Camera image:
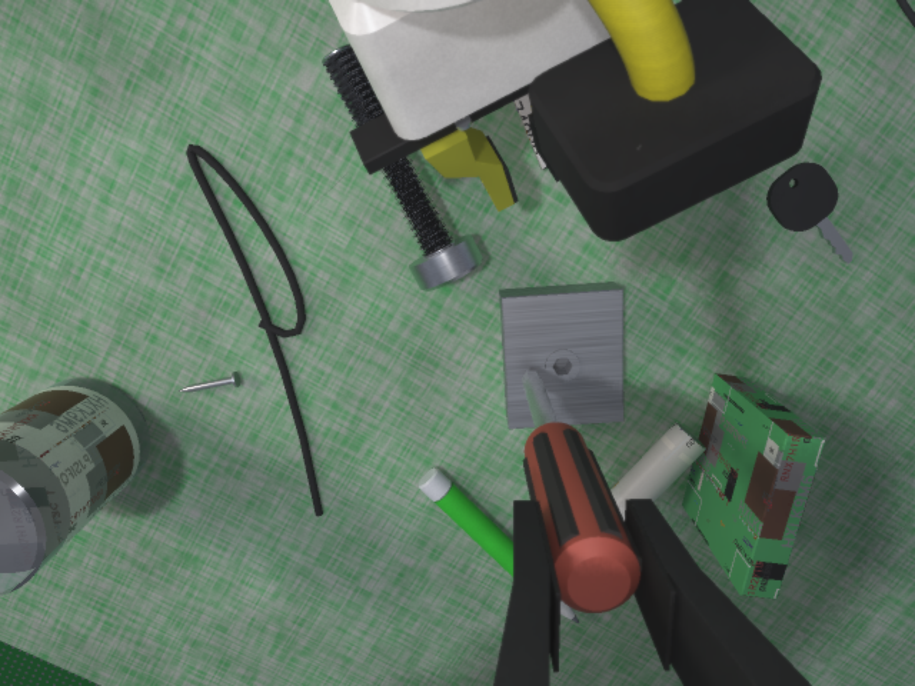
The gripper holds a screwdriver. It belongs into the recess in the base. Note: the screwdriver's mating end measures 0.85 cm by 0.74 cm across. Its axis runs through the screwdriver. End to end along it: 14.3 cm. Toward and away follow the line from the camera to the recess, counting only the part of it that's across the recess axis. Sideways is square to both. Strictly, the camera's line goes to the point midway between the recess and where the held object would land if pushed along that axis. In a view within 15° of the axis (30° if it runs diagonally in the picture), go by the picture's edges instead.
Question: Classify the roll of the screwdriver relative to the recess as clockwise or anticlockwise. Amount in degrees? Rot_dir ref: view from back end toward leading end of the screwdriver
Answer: Clockwise, 3°

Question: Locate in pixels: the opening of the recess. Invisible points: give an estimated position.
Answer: (562, 366)

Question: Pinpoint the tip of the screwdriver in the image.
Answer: (531, 378)

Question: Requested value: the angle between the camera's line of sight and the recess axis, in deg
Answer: 20°

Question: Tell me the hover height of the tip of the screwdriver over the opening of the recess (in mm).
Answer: 8.0 mm

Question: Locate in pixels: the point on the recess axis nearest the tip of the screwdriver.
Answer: (565, 372)

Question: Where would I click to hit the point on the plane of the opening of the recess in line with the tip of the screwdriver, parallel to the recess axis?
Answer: (529, 372)

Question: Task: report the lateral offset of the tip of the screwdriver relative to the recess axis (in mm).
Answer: 15.0 mm

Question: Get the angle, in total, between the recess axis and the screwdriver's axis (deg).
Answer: 0°
